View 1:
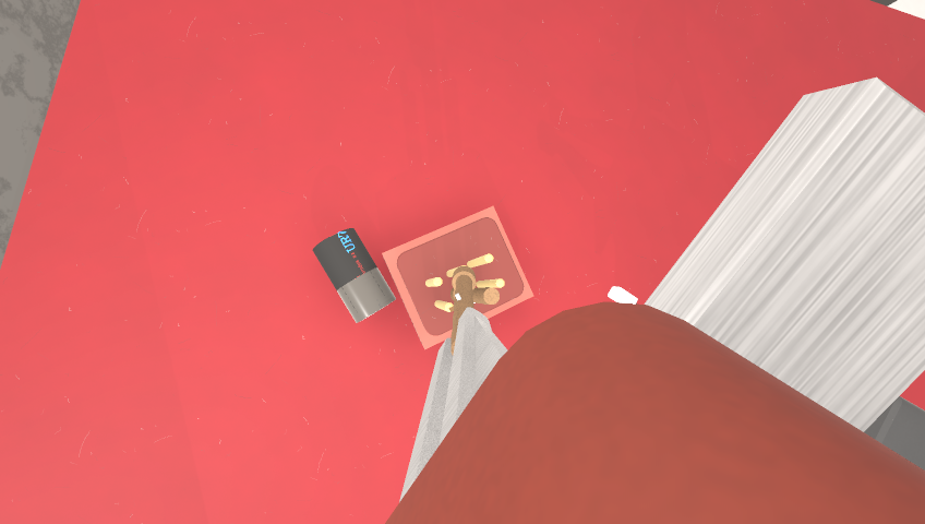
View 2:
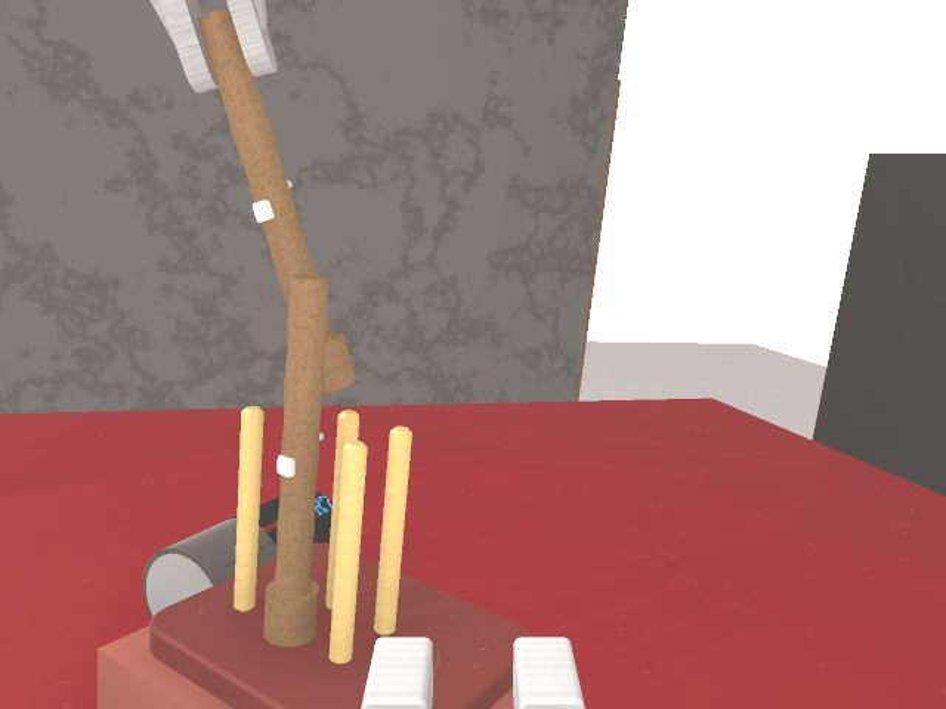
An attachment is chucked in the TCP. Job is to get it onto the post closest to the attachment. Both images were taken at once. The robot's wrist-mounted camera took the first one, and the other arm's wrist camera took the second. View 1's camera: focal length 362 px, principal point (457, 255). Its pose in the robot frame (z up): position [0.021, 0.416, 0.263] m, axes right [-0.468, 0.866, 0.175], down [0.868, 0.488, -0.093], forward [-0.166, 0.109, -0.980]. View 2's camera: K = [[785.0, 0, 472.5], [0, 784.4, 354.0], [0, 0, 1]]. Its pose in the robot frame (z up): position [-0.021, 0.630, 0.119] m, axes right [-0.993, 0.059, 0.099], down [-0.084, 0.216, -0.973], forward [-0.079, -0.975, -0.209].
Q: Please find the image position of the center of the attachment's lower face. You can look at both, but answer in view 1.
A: (464, 276)
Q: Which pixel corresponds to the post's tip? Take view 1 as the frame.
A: (464, 269)
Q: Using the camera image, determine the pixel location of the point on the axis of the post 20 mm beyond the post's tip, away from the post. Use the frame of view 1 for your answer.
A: (471, 267)
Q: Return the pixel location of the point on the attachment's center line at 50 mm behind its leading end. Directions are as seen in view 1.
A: (463, 309)
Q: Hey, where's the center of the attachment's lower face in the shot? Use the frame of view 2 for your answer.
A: (332, 387)
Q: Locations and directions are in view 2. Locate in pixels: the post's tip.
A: (349, 411)
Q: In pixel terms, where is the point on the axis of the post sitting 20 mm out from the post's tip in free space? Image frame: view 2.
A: (354, 331)
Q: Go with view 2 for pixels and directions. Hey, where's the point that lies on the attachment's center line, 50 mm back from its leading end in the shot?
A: (267, 181)
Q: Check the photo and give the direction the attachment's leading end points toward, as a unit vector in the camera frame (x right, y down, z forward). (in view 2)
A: [0.26, 0.95, 0.20]
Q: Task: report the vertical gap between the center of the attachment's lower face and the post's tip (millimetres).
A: 6.0 mm
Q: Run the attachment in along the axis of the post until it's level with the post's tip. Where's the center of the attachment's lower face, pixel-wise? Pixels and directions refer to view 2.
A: (330, 411)
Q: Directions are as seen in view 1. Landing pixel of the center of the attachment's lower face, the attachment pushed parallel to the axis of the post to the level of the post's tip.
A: (461, 277)
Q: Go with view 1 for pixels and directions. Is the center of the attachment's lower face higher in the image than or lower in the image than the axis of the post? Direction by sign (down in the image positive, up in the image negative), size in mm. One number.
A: 4.3
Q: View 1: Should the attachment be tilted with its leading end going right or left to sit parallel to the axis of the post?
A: left
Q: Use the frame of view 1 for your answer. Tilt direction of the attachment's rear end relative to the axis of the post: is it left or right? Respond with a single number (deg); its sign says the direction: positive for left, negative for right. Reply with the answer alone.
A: 11
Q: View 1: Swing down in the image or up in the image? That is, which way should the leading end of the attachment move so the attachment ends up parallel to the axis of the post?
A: down
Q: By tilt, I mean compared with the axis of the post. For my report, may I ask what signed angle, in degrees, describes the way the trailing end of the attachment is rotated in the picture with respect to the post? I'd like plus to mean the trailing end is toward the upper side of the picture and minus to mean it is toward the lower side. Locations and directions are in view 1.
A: -17°
